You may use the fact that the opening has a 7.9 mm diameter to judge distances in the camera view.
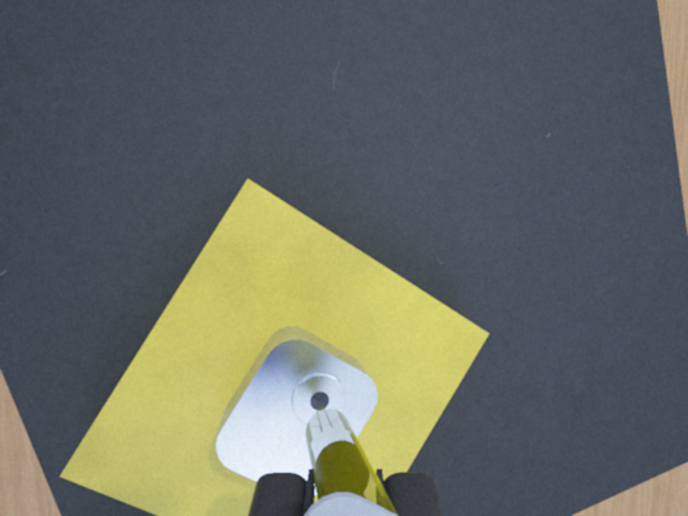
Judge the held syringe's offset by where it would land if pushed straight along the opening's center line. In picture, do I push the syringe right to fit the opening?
Yes

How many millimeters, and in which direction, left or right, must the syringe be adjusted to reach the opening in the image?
0.8 mm, right

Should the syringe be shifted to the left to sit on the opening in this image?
No

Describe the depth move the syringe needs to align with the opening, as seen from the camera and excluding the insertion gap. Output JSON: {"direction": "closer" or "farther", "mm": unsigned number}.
{"direction": "closer", "mm": 2.4}

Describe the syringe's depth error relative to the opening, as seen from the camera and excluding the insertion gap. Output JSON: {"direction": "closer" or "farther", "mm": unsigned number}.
{"direction": "farther", "mm": 2.4}

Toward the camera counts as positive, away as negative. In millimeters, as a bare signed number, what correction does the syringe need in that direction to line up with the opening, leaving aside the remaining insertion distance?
2.4

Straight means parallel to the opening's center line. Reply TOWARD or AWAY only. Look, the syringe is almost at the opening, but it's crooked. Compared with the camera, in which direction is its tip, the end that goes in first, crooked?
AWAY

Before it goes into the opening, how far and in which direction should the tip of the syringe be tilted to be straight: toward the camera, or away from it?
8° toward the camera
